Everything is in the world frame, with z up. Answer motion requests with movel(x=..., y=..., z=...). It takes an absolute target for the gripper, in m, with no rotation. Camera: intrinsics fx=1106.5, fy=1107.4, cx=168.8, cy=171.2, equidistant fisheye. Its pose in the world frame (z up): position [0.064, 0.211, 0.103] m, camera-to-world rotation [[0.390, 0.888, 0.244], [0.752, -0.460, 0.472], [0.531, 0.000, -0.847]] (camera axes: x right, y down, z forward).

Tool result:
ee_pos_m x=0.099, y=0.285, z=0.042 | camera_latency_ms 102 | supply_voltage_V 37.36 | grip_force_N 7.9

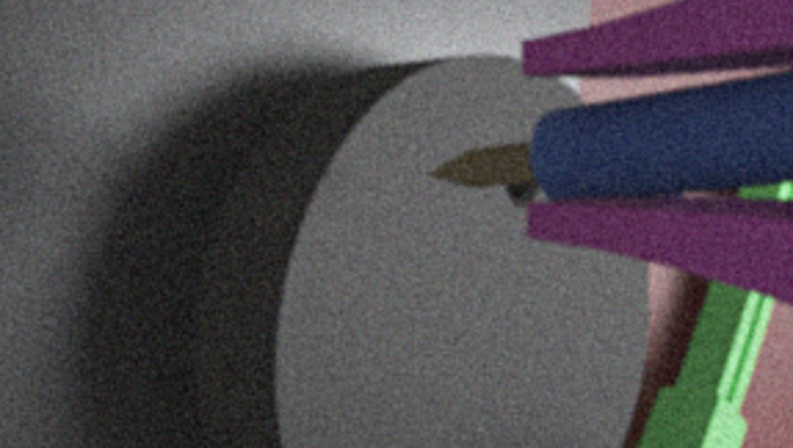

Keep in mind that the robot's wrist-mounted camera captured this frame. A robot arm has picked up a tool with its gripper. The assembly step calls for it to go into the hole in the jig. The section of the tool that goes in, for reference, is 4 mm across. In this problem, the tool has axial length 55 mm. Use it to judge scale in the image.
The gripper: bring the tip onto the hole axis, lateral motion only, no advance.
movel(x=0.110, y=0.305, z=0.042)
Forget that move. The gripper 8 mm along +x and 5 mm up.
movel(x=0.107, y=0.285, z=0.047)
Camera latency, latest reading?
102 ms
